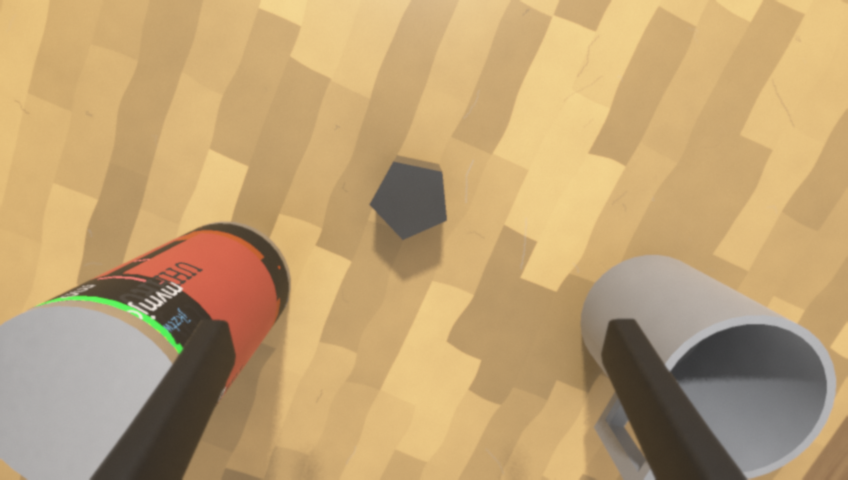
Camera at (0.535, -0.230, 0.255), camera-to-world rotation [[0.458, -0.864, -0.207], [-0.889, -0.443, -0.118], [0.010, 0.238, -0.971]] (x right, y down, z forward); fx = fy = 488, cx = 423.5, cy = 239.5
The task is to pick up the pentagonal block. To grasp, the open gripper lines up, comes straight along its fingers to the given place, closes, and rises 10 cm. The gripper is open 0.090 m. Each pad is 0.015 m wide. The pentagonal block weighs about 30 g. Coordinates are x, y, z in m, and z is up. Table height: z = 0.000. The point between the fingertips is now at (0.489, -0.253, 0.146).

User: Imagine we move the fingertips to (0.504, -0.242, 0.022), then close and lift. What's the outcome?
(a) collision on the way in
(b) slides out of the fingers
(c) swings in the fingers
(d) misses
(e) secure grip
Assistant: e
